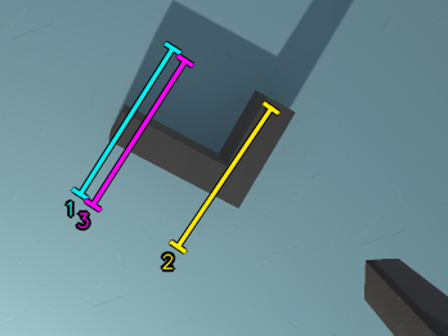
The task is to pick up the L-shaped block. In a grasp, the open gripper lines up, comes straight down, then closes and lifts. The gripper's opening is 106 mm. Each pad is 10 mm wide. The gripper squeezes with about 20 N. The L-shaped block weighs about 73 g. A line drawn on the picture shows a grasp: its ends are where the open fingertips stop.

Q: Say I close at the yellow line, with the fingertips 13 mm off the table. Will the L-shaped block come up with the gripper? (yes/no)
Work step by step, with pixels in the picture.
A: Open fingertips: (177, 246) and (271, 108)
Way in: a finger hits the L-shaped block at (272, 106).
Answer: no
